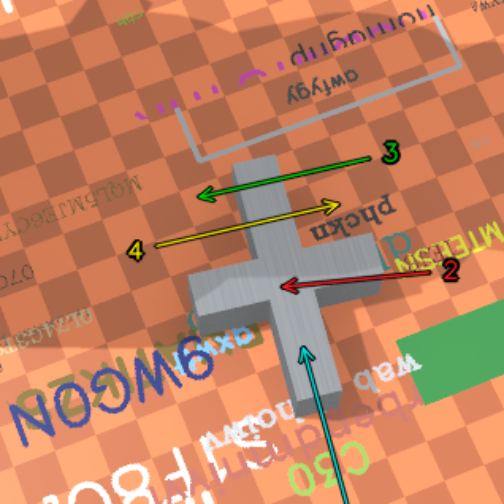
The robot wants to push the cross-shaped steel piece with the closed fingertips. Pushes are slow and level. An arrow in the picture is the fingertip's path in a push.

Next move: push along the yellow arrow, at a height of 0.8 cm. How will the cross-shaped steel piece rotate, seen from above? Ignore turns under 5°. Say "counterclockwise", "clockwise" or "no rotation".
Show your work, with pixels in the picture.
The push goes from (156, 246) to (337, 204).
In the picture, it goes mostly right.
The center of mass is at (285, 284).
The push's line passes above the center of mass.
Pushing right, above the center of mass, turns it clockwise.
Answer: clockwise
